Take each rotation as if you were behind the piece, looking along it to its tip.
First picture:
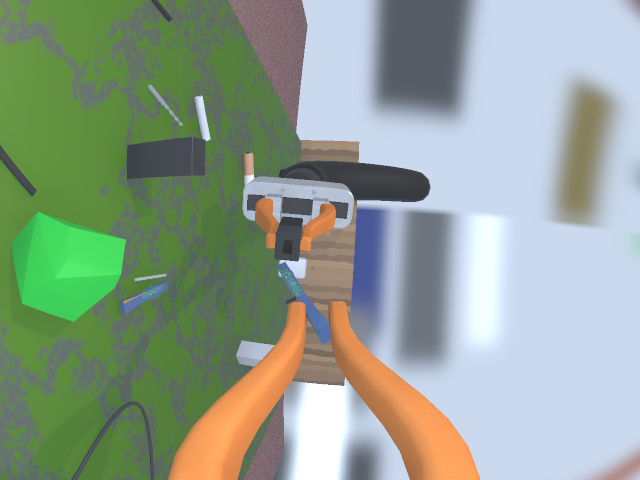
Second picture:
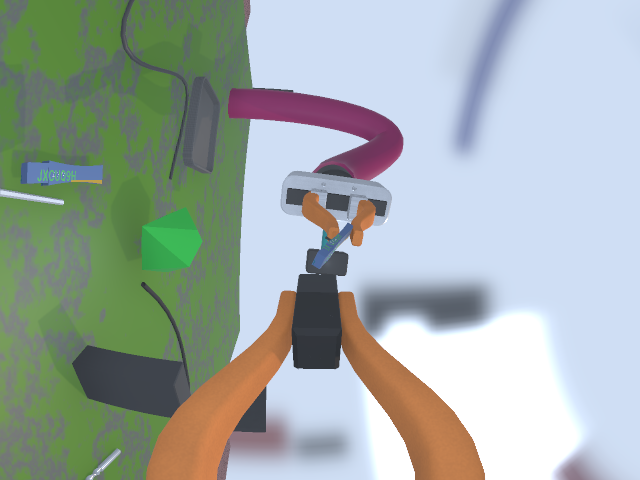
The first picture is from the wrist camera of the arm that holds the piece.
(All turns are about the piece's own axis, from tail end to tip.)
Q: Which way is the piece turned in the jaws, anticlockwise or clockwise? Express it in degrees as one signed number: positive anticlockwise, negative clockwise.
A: +18
